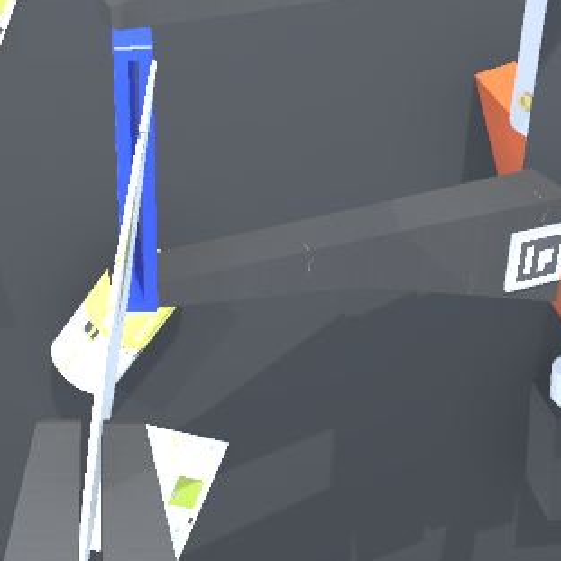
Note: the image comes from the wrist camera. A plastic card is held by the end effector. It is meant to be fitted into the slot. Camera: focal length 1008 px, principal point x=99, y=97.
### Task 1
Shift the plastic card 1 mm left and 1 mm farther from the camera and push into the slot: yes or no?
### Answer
No. Swing the plastic card's tail end 6.7 degrees right, pivoting on its tip. Turn it 7.3 degrees counterclockwise, as seen from its tail end. Then make that move, and push it straight in.
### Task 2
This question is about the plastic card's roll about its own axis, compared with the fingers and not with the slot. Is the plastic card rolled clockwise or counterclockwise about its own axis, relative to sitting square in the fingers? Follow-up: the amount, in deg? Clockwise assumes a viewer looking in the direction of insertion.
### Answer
Clockwise, 4.6 degrees
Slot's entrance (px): x=136, y=188
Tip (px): x=139, y=186
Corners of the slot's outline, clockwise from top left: x=128, y=62, x=138, y=62, x=144, y=301, x=135, y=302
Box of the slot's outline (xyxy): [128, 62, 144, 302]
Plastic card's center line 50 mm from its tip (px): x=113, y=344
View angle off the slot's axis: 29.4 degrees
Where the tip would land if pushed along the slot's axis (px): x=139, y=185
